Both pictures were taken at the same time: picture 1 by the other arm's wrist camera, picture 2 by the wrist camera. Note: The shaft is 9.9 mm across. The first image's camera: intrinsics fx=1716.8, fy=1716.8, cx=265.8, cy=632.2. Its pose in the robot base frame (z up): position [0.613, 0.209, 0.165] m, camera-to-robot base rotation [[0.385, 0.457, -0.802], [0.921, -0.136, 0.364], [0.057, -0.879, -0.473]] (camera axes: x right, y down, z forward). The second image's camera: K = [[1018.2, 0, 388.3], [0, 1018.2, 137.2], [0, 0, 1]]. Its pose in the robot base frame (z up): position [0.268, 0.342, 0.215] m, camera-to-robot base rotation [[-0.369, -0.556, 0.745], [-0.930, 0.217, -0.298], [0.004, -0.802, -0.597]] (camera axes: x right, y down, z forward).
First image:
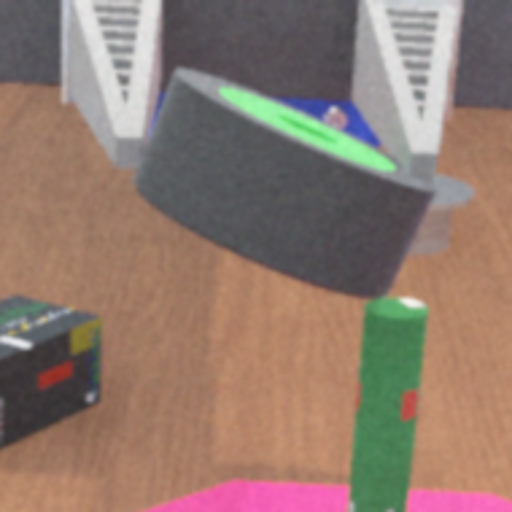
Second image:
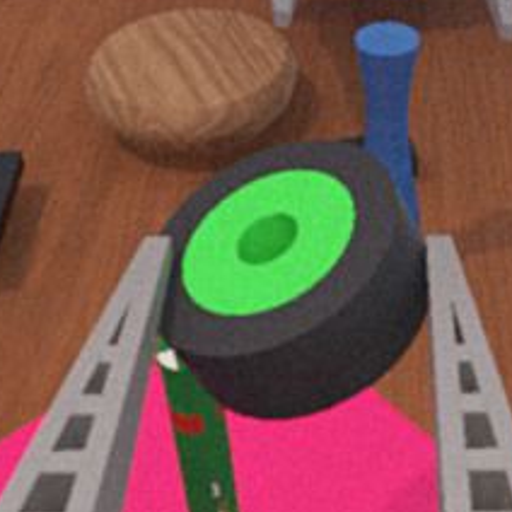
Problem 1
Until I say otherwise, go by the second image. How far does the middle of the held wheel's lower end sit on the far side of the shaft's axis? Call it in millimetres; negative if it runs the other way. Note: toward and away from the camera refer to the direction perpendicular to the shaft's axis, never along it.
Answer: -4.3
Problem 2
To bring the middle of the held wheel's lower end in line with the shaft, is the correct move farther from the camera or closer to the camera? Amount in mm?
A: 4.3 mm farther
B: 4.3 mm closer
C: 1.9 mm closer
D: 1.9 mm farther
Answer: A
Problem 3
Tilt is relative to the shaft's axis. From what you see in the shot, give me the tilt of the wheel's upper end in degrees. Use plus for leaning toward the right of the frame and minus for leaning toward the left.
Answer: -21°
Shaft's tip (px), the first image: [396, 307]
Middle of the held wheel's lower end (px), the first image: [260, 239]
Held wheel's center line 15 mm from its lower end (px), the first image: [300, 145]
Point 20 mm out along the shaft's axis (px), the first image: [409, 176]
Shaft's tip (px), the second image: [186, 346]
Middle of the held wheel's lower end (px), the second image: [312, 308]
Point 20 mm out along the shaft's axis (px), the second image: [171, 258]
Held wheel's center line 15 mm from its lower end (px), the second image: [274, 248]
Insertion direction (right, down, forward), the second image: [0.00, 0.80, 0.60]
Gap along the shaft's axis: 9.4 mm
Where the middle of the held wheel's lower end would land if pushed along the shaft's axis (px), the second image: [314, 347]
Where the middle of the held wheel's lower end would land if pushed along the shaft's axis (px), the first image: [257, 300]
